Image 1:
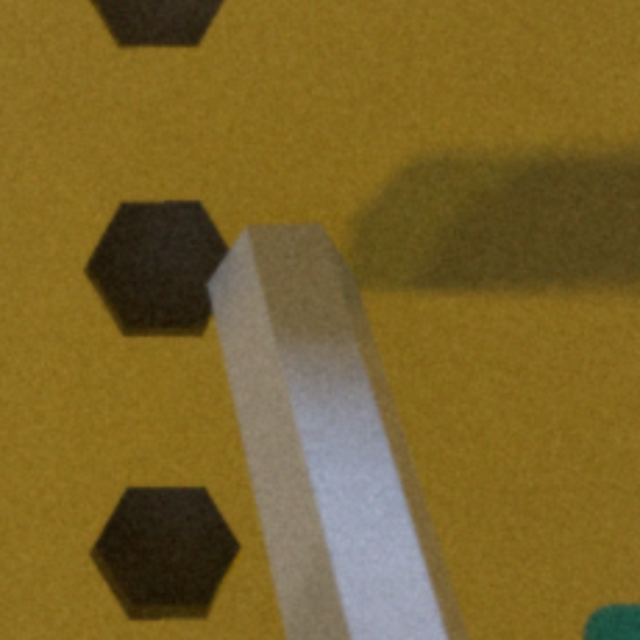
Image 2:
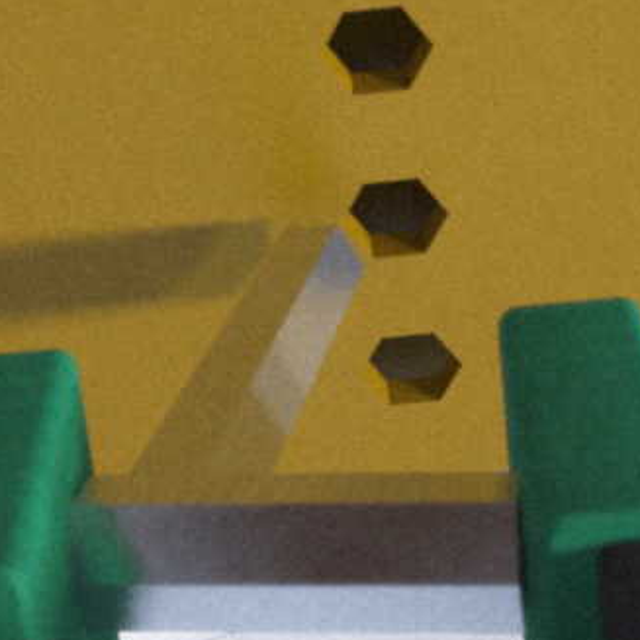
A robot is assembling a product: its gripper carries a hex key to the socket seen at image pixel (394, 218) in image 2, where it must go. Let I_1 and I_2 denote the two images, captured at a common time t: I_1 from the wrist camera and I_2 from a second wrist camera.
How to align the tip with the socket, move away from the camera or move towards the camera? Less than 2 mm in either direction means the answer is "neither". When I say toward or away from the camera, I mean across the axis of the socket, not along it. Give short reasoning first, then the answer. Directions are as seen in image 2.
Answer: Tip at (315, 267), socket at (394, 218)
Gap along the axis ≈ 5.6 mm
Pushed straight in, it lands at (313, 229)
Its miss has a component of 4.5 px away from the camera
Scale that way ≈ 8.54 px/mm
Offset = 4.5 / 8.54 = 0.5 mm
Answer: neither
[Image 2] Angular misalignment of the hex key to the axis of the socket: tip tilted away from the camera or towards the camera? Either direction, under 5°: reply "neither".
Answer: Away
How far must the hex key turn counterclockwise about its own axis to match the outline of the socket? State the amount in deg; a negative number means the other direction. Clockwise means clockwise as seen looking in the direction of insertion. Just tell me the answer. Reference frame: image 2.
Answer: 1
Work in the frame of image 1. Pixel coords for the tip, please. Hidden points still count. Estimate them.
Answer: (280, 275)
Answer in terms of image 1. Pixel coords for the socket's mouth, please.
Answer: (161, 269)
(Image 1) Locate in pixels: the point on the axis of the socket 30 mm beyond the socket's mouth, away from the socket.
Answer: (136, 344)
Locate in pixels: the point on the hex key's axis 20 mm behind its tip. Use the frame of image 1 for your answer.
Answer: (329, 458)
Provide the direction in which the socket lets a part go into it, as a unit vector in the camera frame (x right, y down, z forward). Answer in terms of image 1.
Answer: [0.00, -0.10, 0.99]
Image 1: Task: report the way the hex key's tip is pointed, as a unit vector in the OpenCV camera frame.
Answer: [-0.14, -0.48, 0.87]
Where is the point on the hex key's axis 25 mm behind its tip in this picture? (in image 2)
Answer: (268, 354)
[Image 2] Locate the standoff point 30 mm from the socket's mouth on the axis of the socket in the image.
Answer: (418, 444)
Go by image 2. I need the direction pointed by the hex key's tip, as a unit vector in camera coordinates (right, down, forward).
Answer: [0.16, -0.16, 0.97]
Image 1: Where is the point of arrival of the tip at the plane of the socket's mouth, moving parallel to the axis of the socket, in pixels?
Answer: (280, 263)
